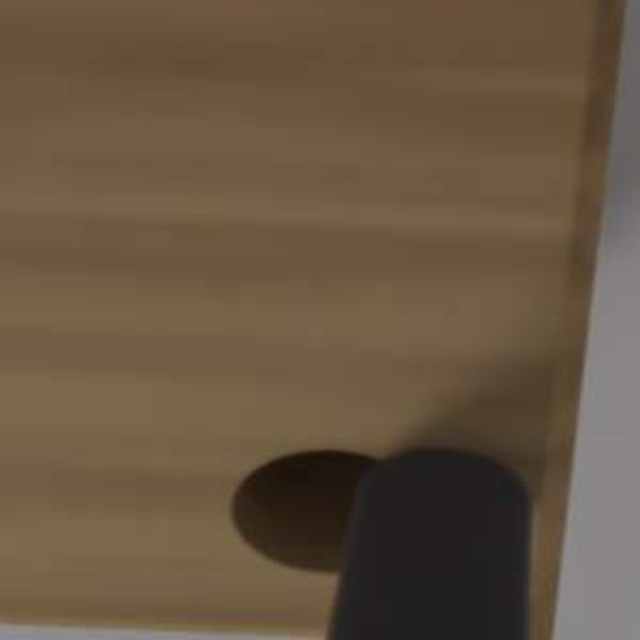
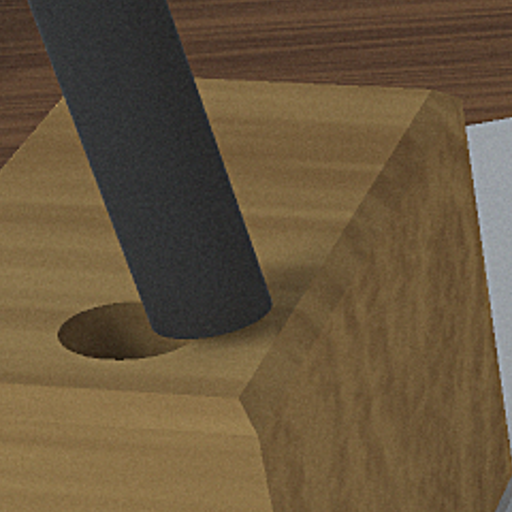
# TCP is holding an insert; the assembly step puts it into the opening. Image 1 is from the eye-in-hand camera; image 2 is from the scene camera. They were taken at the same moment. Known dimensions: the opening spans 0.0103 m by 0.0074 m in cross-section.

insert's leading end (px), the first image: (444, 500)
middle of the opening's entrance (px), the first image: (329, 512)
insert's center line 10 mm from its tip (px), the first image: (430, 616)
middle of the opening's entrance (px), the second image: (129, 330)
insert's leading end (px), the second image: (211, 314)
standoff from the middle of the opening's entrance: 0.8 mm
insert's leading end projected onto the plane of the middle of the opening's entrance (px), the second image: (213, 323)
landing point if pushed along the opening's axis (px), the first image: (442, 492)
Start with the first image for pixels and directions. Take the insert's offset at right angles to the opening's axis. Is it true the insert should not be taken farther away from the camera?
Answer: No
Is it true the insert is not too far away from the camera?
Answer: Yes
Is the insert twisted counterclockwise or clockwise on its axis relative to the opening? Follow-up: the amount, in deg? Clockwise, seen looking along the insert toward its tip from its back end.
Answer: counterclockwise, 3°
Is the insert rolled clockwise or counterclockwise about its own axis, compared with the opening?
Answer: counterclockwise
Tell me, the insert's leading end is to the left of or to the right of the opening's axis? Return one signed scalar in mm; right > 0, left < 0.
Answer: 5.9
